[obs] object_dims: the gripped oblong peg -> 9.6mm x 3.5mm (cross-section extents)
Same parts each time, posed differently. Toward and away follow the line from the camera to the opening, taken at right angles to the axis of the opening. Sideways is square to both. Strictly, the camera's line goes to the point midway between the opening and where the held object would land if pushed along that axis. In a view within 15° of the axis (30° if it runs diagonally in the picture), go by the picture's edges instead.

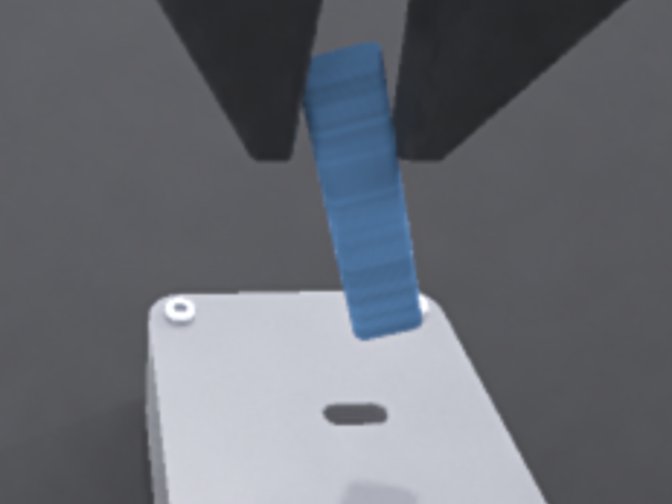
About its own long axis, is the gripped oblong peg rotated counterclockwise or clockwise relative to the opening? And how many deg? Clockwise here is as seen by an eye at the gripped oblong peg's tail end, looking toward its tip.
clockwise, 2°
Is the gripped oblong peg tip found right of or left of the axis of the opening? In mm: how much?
right, 2 mm
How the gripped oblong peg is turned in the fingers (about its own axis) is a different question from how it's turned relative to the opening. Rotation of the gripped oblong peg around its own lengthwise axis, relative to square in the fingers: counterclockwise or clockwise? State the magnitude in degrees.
0°
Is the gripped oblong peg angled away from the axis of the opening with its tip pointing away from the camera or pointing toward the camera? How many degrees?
away, 9°
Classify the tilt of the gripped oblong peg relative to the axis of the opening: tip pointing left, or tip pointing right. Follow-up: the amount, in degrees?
right, 16°

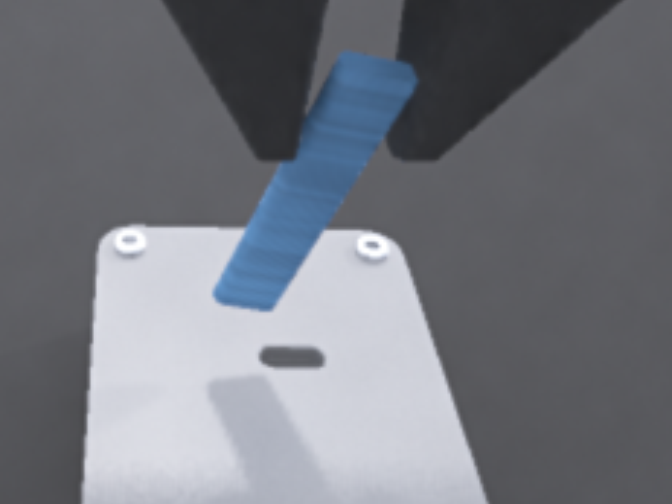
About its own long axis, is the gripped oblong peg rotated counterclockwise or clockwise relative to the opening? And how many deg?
counterclockwise, 2°
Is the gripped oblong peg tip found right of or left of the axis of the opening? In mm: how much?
left, 8 mm
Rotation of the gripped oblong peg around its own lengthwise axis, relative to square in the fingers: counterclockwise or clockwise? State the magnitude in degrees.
clockwise, 1°
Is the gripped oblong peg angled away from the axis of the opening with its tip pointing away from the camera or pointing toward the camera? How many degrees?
away, 3°
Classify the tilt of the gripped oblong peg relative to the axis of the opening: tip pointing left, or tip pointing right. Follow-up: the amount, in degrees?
left, 15°

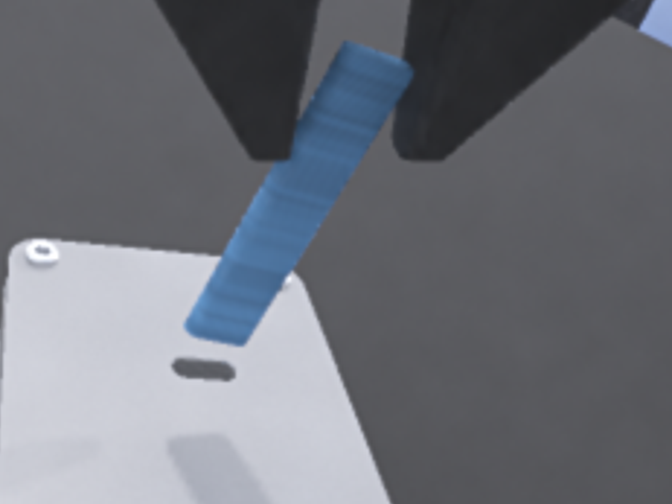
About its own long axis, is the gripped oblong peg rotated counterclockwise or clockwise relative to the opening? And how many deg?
counterclockwise, 4°
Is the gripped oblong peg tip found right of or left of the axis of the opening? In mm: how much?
0 mm
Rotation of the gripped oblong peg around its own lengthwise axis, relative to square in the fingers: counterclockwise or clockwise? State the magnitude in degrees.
counterclockwise, 8°
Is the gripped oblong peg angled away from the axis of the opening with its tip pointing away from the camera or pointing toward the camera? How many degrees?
toward, 5°
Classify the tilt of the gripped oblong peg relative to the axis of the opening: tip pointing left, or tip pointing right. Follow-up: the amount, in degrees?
left, 11°

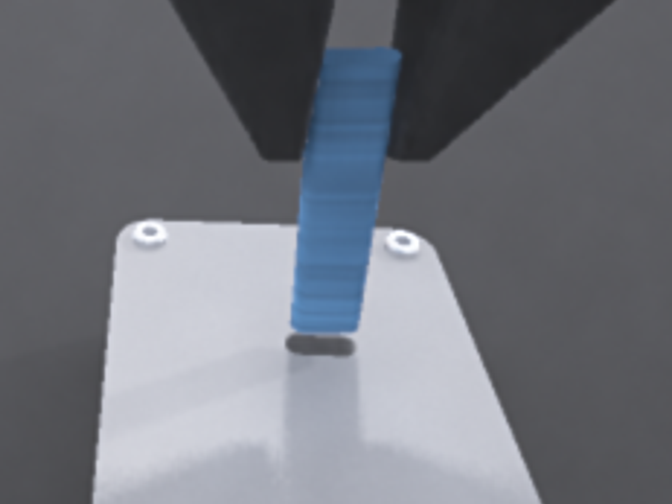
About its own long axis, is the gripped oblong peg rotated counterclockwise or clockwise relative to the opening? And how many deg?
clockwise, 2°
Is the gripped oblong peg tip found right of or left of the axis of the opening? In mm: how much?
0 mm
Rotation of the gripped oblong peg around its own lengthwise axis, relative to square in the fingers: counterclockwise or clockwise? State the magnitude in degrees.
clockwise, 5°
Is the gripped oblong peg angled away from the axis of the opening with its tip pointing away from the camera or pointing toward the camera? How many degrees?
away, 6°
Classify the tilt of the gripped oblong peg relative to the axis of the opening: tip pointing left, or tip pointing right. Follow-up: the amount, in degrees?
right, 2°

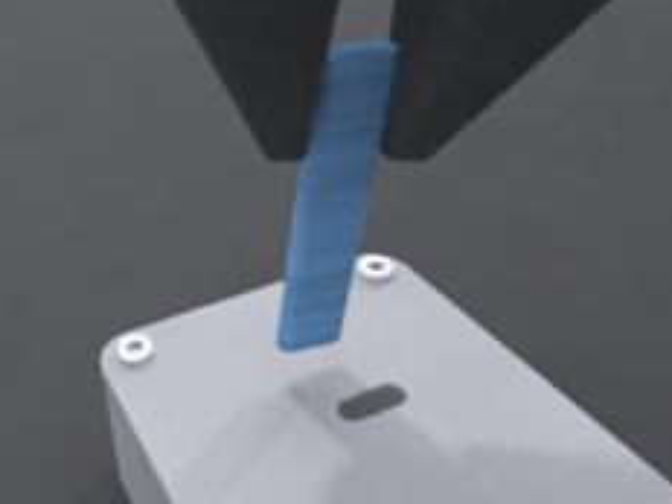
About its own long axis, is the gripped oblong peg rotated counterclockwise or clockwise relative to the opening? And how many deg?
clockwise, 2°
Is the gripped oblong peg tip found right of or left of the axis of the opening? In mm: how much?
left, 8 mm
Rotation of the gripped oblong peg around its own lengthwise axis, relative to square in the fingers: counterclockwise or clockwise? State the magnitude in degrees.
counterclockwise, 18°
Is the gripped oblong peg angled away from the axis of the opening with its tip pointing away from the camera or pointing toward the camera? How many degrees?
away, 2°
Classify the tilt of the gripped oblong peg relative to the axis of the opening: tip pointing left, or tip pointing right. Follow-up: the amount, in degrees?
left, 8°

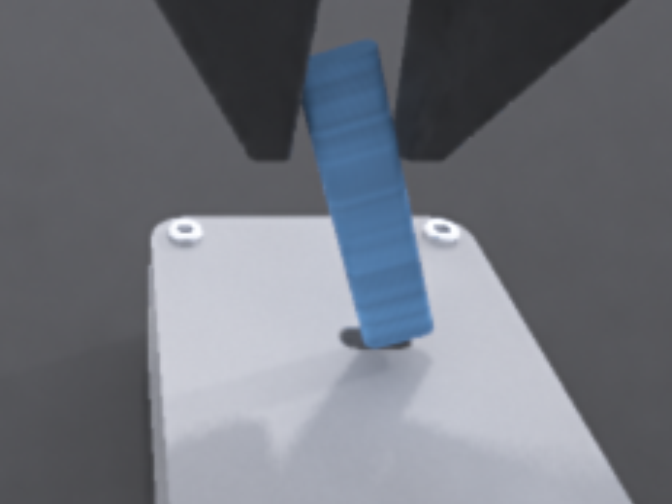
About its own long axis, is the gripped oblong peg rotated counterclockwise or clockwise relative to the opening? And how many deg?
0°
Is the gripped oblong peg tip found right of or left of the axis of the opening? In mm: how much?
right, 3 mm
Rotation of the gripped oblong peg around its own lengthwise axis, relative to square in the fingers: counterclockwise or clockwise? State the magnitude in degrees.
0°
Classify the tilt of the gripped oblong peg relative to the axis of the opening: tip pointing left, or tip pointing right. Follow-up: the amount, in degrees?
right, 18°

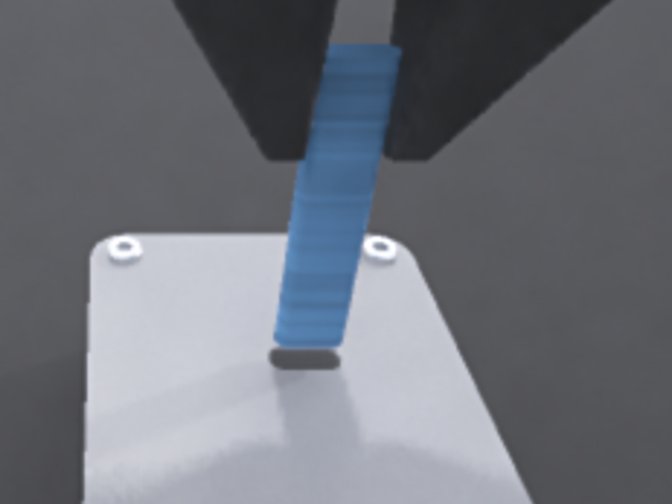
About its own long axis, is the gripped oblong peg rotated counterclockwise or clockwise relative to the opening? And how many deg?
0°
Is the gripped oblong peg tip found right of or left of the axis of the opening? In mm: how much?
0 mm
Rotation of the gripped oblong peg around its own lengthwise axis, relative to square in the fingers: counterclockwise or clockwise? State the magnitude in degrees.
0°
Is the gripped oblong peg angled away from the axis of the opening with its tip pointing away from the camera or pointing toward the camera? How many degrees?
0°
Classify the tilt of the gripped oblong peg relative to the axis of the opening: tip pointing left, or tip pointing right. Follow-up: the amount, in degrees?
0°

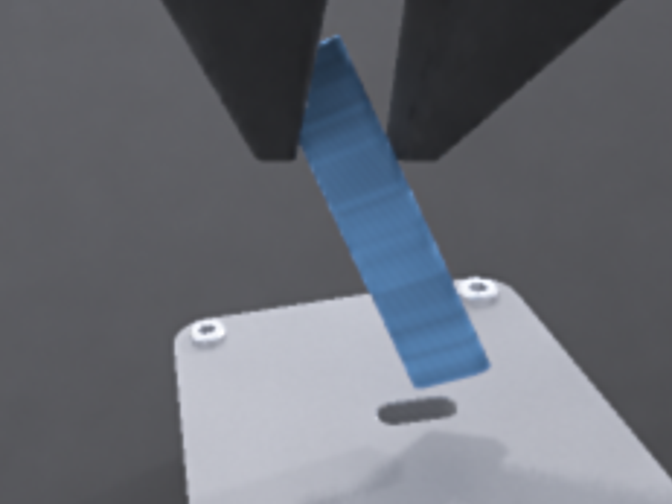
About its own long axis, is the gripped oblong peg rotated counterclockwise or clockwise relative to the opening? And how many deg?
clockwise, 17°
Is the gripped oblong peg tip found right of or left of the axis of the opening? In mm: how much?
right, 4 mm
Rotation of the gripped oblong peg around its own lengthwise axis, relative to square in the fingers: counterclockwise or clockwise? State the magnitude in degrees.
clockwise, 24°
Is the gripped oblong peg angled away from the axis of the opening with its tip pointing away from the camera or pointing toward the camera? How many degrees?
toward, 10°
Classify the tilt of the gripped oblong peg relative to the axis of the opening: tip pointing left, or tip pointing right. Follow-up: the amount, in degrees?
right, 20°
